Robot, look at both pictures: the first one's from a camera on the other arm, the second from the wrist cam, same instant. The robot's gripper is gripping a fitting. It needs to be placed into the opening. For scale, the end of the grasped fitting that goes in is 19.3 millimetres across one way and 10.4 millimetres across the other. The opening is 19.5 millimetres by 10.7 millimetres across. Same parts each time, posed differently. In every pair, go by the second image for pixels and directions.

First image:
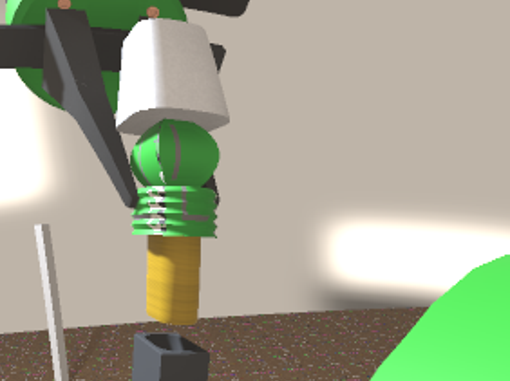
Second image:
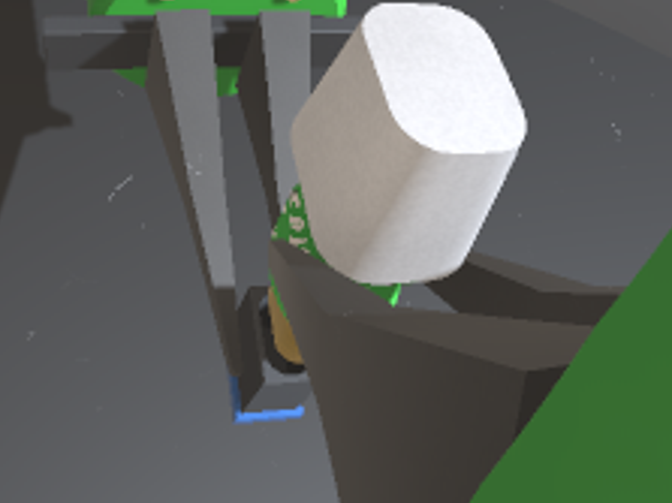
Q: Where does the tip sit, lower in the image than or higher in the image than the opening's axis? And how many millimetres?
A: 0.1 mm lower
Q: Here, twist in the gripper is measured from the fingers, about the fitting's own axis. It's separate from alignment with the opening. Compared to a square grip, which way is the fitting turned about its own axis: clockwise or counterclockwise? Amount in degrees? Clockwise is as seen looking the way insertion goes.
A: 0°
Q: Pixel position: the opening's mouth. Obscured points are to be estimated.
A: [286, 331]
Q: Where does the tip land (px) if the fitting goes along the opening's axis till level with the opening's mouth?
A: [287, 331]

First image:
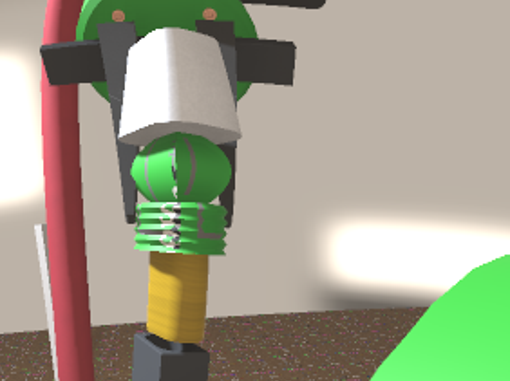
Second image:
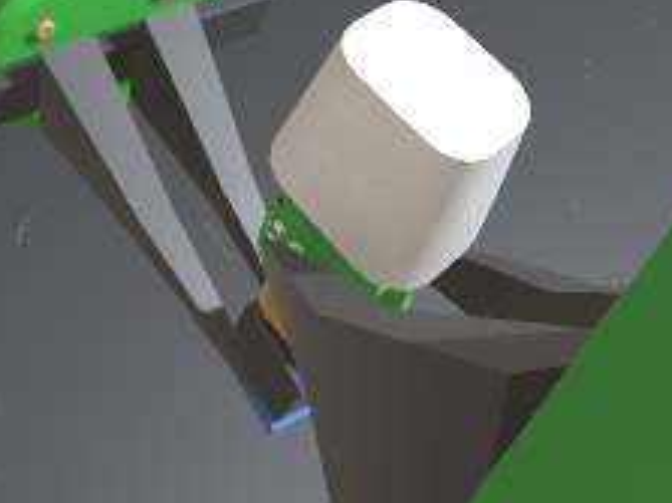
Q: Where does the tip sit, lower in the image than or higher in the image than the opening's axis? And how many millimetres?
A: 2.4 mm higher
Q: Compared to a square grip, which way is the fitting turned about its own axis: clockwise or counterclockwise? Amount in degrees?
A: 31° counterclockwise
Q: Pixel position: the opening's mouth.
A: [300, 334]
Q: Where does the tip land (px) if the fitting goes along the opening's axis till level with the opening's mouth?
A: [293, 323]
